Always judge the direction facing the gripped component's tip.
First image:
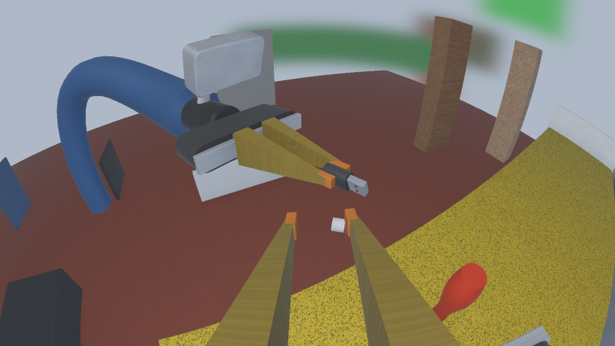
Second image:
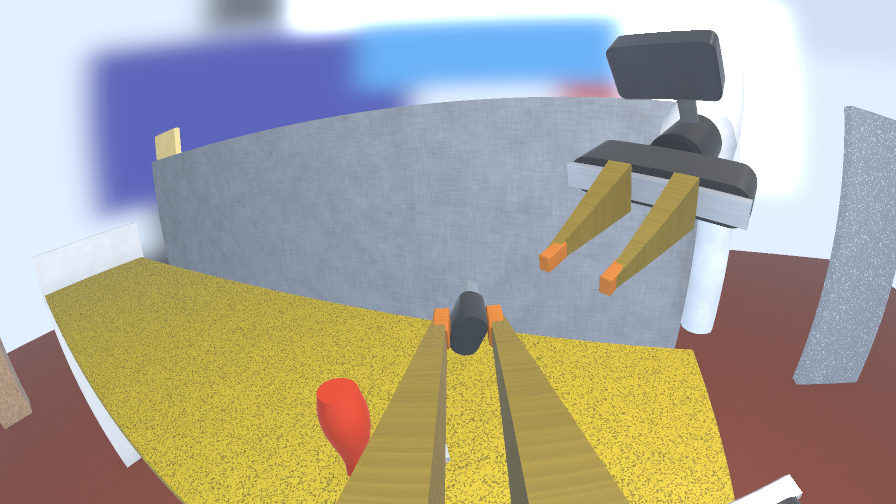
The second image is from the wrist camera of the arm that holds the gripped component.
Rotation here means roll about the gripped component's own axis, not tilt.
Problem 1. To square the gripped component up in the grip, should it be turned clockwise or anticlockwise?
Clockwise
